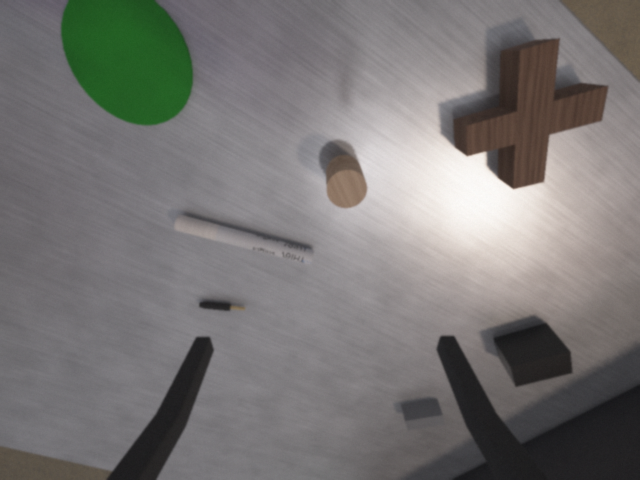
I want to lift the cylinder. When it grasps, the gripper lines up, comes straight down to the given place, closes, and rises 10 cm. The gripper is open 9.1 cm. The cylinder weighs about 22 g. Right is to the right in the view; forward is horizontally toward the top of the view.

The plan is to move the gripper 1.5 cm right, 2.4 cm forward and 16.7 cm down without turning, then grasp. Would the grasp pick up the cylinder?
No

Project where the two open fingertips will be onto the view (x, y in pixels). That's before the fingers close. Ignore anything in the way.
(286, 160) and (396, 158)

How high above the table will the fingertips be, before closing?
2.4 cm

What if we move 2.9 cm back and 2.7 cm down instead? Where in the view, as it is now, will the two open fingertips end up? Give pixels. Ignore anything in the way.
(238, 338) and (409, 337)
